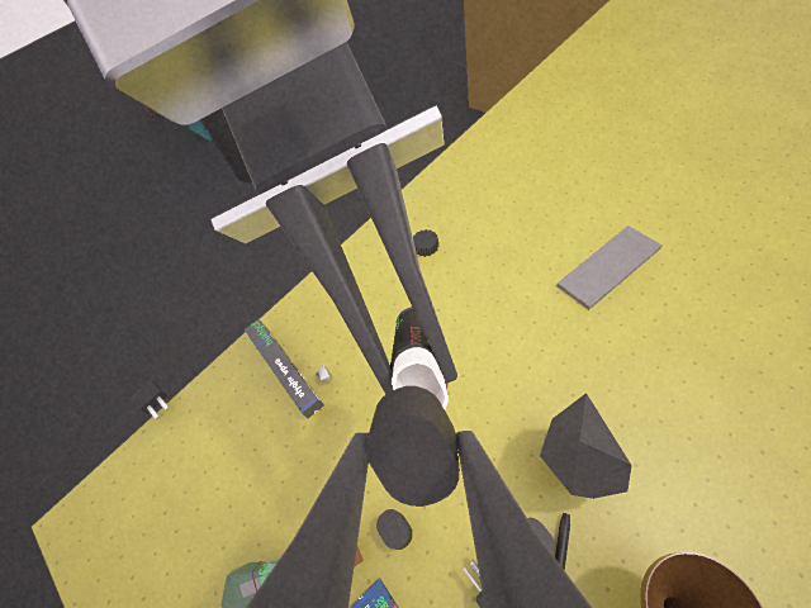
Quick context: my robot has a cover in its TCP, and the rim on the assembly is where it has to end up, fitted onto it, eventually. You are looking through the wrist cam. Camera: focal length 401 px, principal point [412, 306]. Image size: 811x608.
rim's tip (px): [420, 390]
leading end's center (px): [415, 427]
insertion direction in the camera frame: [-0.01, -0.20, 0.98]
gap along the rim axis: 27 mm
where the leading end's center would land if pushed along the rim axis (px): [414, 391]

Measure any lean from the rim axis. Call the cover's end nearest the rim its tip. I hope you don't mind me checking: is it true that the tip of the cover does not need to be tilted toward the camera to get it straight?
Yes

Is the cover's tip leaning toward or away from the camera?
It's leaning toward the camera.

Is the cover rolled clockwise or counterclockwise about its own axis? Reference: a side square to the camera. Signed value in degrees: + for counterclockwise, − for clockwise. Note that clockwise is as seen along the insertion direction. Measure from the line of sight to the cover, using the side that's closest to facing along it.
31

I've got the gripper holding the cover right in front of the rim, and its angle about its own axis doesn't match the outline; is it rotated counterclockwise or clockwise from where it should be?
It's rotated 2° counterclockwise from where it should be.

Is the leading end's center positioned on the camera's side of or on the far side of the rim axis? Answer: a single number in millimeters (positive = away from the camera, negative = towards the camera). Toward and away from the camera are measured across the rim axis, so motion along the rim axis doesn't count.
0

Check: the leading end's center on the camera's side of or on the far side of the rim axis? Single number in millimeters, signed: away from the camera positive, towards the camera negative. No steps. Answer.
0

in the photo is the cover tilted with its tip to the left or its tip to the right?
right

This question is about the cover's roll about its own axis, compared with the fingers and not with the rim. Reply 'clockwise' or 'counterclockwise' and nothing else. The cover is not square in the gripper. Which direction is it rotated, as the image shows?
counterclockwise

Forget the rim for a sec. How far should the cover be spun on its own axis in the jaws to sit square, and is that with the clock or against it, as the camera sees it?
27 degrees with the clock
